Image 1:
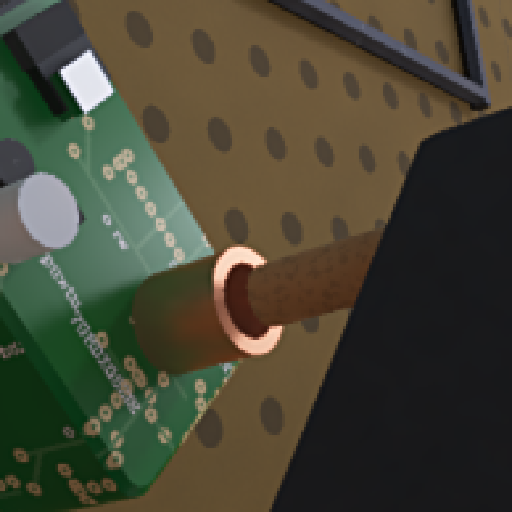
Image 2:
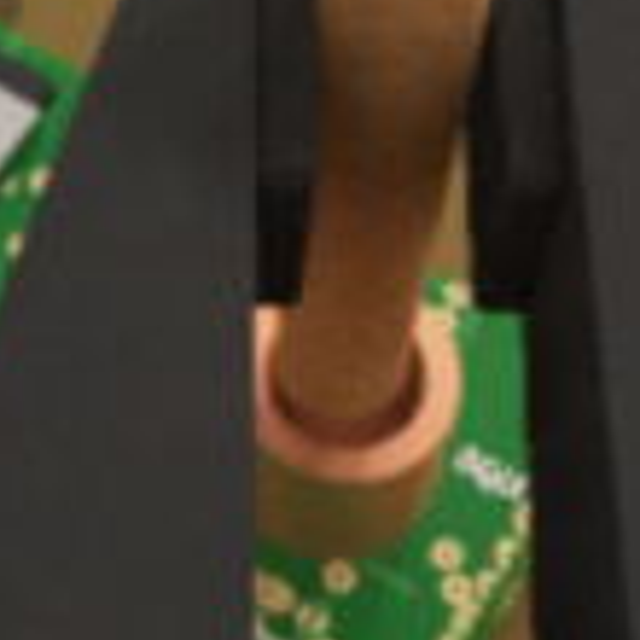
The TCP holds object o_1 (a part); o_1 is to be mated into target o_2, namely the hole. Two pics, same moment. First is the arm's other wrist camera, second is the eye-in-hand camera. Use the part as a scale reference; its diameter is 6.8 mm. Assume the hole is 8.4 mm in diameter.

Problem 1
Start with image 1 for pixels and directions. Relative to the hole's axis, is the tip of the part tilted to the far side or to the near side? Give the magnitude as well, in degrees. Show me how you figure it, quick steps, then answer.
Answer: Tip at (268, 295)
10 mm back along its center line: (346, 273)
If it were straight, that would be at (346, 273)
The difference has a component of 0.0 px to the near side
At about 5.23 px/mm, that's 0.0 / 5.23 = 0.0 mm
Its rear end leans asin(0.0 / 10) = 0° that way
Answer: 0°
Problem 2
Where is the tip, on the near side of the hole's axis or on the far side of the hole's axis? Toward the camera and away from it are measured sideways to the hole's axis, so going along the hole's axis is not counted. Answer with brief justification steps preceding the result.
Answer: Image 1: tip at (268, 295), hole at (249, 300)
Image 2: tip at (340, 358), hole at (346, 374)
Let g be the gap along the axis, d the offset away from image 1's camera, and s the offset downward in image 1
s ≈ 0.1 mm
In image 1 it looks 2.0 mm out along the axis: 0.8 g + 0.6 d = 2.0
In image 2 it looks -0.4 mm across the axis (right is positive): 0.72 d + 0.7 s = -0.4
Solving: g = 3.0 mm, d = -0.7 mm
Answer: Near side
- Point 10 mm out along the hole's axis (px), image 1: (325, 278)
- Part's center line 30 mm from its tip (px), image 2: (392, 44)
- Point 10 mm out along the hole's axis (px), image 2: (361, 287)
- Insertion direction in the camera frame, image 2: [0.00, 0.54, 0.84]
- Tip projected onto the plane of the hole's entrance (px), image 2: (336, 382)
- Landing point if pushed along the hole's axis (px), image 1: (245, 302)
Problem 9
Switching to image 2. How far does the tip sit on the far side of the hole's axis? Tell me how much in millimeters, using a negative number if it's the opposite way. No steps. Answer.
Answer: -0.6
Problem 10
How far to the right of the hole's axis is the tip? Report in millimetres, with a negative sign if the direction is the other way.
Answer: -0.4
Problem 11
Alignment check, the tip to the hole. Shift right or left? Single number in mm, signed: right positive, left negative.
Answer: 0.4
